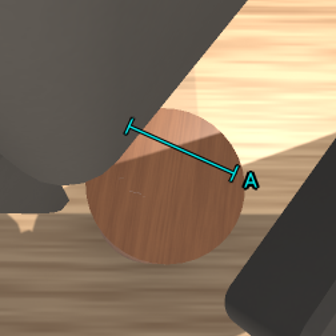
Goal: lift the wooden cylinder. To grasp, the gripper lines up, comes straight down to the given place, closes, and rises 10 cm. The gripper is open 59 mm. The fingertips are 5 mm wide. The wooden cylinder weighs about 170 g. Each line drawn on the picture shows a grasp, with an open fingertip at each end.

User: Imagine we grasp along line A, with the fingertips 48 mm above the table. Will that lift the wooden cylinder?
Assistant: No
